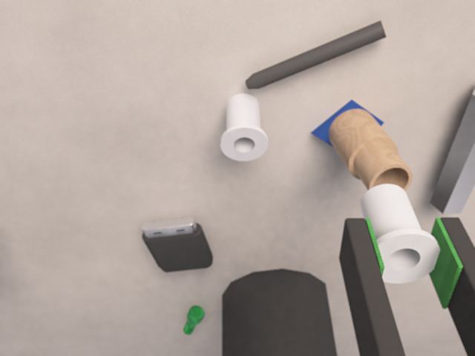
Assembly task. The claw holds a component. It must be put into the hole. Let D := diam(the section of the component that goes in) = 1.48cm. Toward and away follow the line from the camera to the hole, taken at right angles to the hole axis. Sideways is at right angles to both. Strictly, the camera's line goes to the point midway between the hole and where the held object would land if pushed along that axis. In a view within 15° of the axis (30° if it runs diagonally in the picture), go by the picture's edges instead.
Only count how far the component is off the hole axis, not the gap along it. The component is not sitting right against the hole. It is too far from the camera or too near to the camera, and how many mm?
Too near to the camera, by 28.7 mm.

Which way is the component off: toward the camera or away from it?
Toward the camera, 28.7 mm.

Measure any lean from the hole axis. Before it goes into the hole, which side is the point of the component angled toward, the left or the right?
It's angled toward the right.

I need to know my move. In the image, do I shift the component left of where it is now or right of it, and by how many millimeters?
Right of it, 6.0 mm

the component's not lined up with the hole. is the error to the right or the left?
to the left

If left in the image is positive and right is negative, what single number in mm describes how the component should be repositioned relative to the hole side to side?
-6.0 mm
